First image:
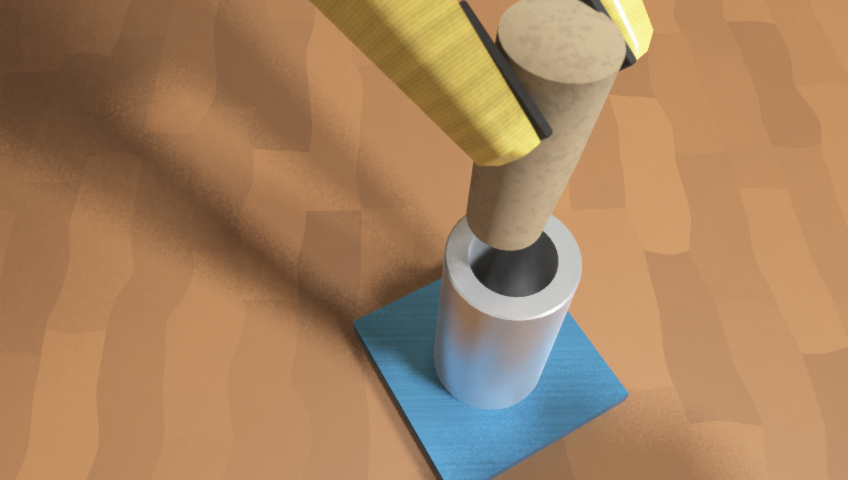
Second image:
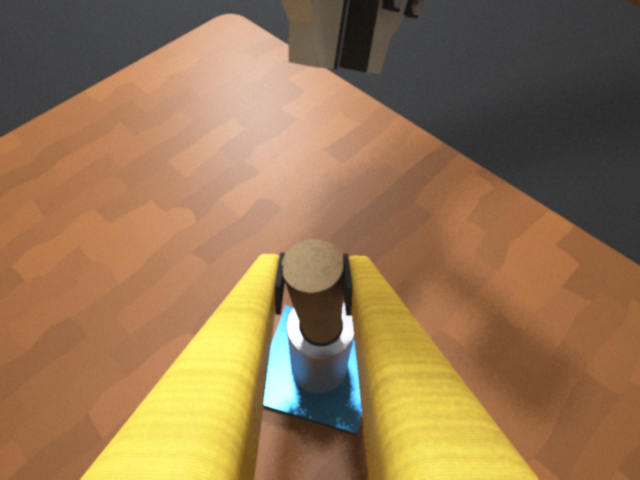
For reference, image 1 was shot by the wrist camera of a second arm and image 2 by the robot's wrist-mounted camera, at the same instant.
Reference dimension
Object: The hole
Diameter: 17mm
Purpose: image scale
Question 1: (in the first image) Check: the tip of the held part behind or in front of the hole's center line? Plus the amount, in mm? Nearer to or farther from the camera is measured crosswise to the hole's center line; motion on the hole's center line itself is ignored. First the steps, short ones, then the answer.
The first image: lower end at (504, 217), hole at (513, 257)
The second image: lower end at (321, 324), hole at (321, 324)
Let g be the gap along the axis, d the offset away from the first image's camera, and s the offset to the right in the first image
s ≈ -3.1 mm
In the first image it looks 6.4 mm out along the axis: 0.53 g + 0.85 d + 0.02 s = 6.4
In the second image it looks 0.3 mm out along the axis: 0.39 g - 0.5 d + 0.78 s = 0.3
Solving: g = 9.3 mm, d = 1.8 mm
=> 1.8 mm behind

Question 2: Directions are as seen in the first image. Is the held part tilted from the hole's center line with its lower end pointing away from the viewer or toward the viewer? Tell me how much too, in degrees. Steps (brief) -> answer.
Lower end at (504, 217)
30 mm back along its center line: (543, 97)
If it were straight, that would be at (529, 104)
The difference has a component of 10.0 px away from the viewer
At about 5.09 px/mm, that's 10.0 / 5.09 = 2.0 mm
Its tail end leans asin(2.0 / 30) = 4° that way, so its lower end points toward the viewer
=> 4 degrees toward

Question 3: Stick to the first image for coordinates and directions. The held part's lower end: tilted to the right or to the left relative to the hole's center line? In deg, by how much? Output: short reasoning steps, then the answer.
Lower end at (504, 217)
30 mm back along its center line: (543, 97)
If it were straight, that would be at (529, 104)
The difference has a component of 11.7 px to the right
At about 6.86 px/mm, that's 11.7 / 6.86 = 1.7 mm
Its tail end leans asin(1.7 / 30) = 3° that way, so its lower end points to the left
=> 3 degrees left

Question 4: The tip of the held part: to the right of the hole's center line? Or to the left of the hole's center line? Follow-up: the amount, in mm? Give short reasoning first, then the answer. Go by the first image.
Lower end at (504, 217), hole at (513, 257)
Gap along the axis ≈ 9.4 mm
Pushed straight in, it lands at (499, 245)
Its miss has a component of 16.7 px to the left
Scale that way ≈ 5.35 px/mm
Offset = 16.7 / 5.35 = 3.1 mm
=> 3.1 mm left
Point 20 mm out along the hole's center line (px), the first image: (528, 195)
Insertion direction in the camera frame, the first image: [-0.03, 0.53, 0.85]
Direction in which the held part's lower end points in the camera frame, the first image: [-0.10, 0.57, 0.82]
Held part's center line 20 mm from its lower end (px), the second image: (317, 298)
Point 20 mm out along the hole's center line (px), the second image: (322, 302)
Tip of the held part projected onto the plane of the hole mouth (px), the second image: (320, 334)

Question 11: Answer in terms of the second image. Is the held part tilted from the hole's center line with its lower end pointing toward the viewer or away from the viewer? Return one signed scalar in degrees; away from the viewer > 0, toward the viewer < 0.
-1
